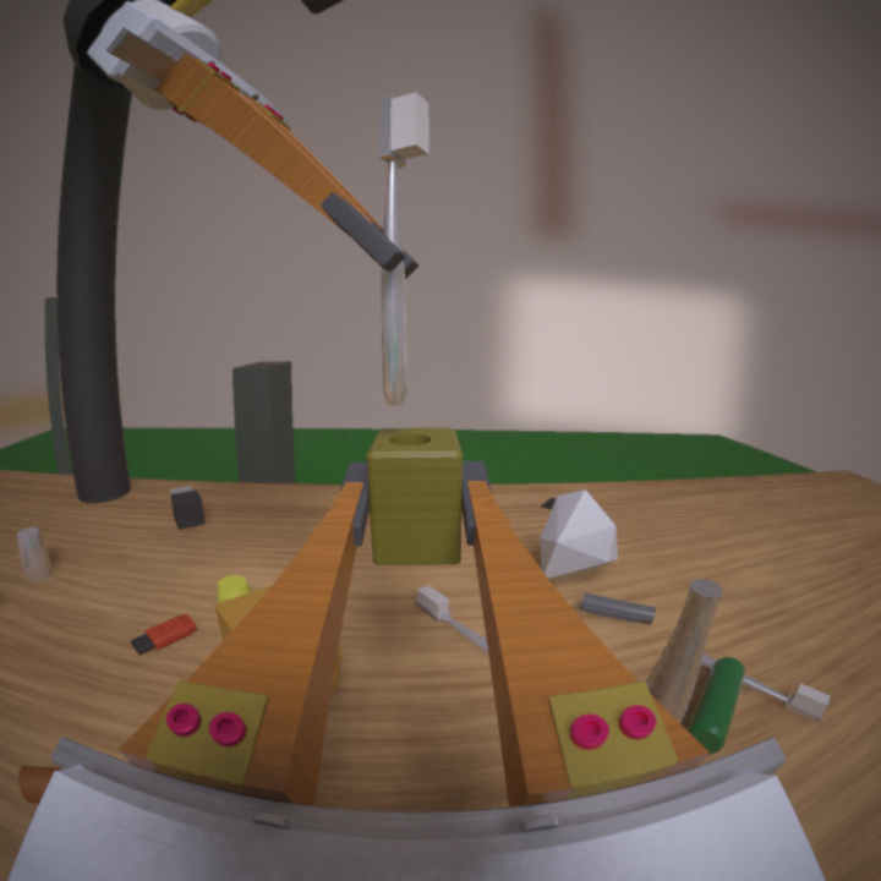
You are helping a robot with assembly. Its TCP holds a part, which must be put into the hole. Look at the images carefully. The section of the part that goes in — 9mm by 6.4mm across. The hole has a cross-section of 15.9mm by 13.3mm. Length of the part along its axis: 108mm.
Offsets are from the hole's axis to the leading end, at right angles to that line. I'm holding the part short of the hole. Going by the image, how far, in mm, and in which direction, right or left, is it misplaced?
4.6 mm, left
